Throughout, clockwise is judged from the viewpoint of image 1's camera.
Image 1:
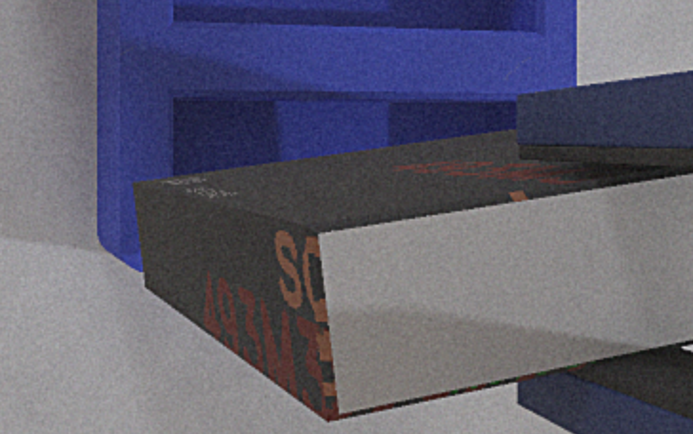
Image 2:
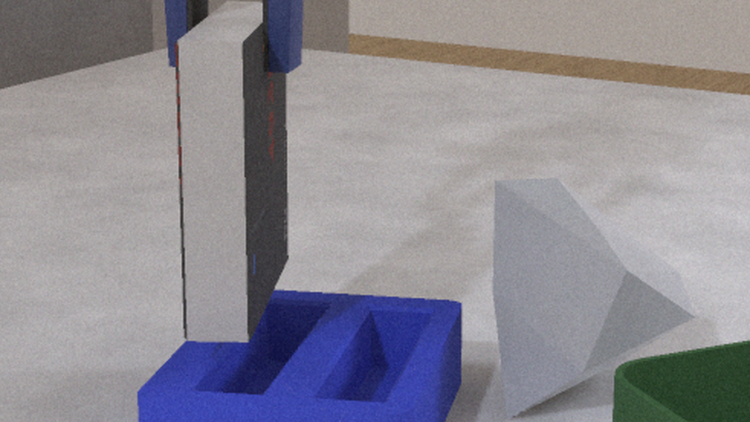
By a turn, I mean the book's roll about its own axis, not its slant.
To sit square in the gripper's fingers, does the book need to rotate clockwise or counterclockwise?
clockwise
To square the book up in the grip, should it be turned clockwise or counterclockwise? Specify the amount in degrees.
clockwise, 7°
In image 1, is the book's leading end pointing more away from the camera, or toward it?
away
